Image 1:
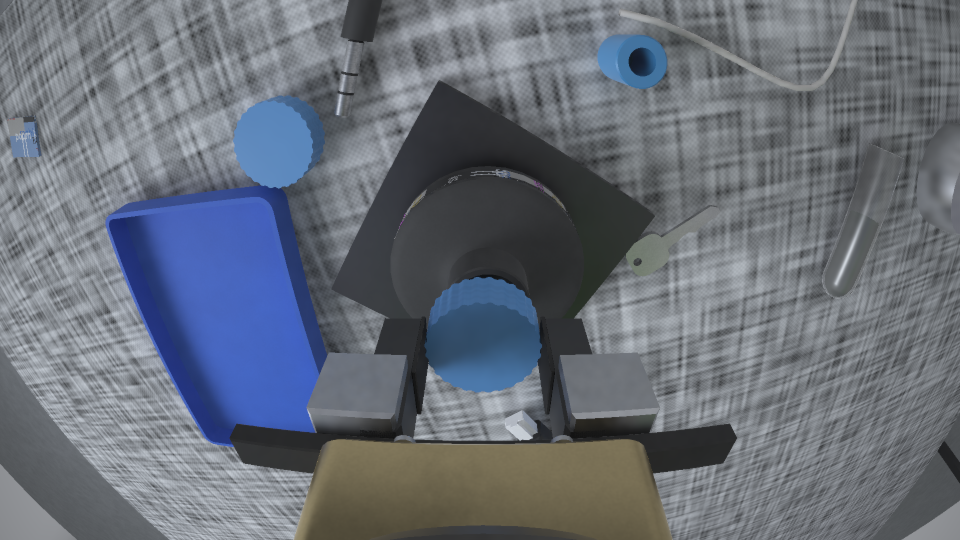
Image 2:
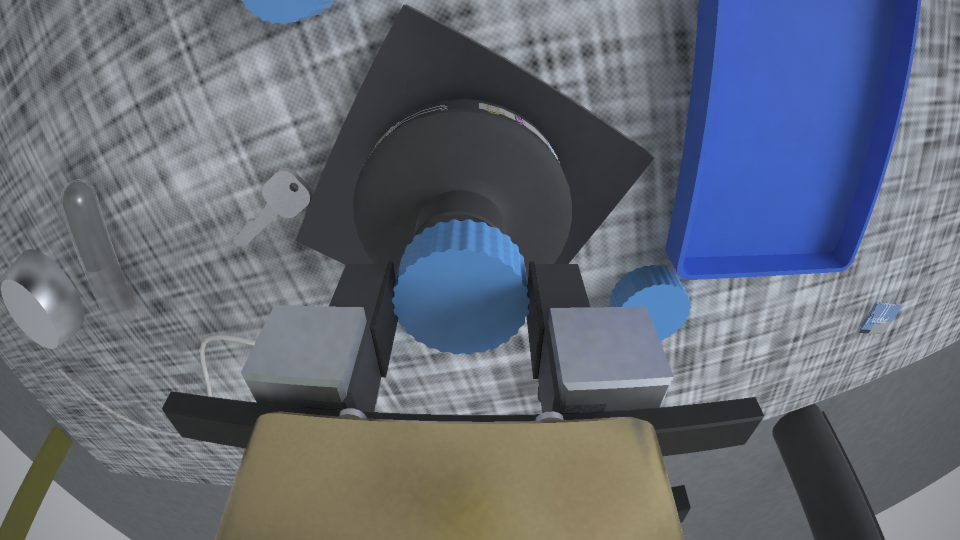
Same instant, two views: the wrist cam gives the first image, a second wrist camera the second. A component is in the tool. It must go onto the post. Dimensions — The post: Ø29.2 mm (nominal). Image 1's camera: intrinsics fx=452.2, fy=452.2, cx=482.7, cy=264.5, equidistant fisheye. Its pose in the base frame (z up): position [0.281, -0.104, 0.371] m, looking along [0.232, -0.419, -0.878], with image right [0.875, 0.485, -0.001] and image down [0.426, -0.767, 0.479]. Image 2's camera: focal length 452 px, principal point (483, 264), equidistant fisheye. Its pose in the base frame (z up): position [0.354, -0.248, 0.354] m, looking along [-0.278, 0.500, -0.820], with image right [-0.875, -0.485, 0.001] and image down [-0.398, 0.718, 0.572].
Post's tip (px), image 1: (487, 304)
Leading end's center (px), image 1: (483, 323)
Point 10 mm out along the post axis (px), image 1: (488, 321)
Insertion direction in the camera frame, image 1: [0.00, -0.48, 0.88]
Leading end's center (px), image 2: (462, 274)
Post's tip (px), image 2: (458, 255)
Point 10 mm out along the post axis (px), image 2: (457, 275)
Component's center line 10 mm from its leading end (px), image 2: (461, 296)
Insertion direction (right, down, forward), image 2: [0.00, -0.57, 0.82]
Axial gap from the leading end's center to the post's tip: 10.4 mm
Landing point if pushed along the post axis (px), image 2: (463, 253)
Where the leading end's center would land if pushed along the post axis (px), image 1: (483, 305)
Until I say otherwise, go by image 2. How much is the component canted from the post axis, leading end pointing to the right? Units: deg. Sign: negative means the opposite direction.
0
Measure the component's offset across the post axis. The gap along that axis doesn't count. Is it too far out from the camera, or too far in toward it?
Too far in toward the camera, 0.7 mm.
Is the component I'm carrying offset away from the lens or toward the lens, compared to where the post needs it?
It's offset toward the lens.
